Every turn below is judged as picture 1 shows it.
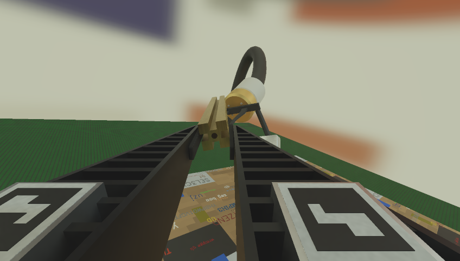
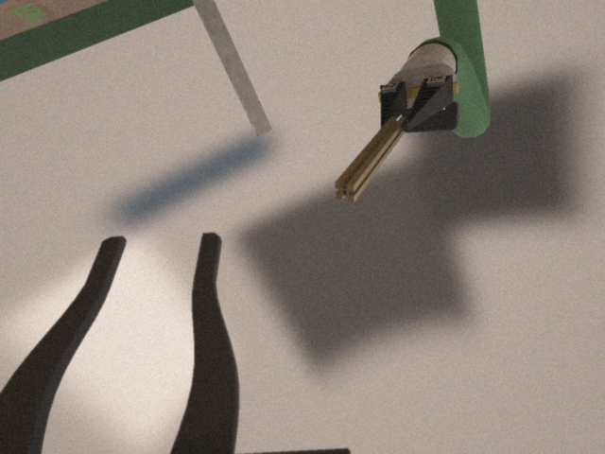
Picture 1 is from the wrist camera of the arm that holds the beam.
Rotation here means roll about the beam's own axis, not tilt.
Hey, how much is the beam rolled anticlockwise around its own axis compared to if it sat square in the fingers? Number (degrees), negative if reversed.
+9.3
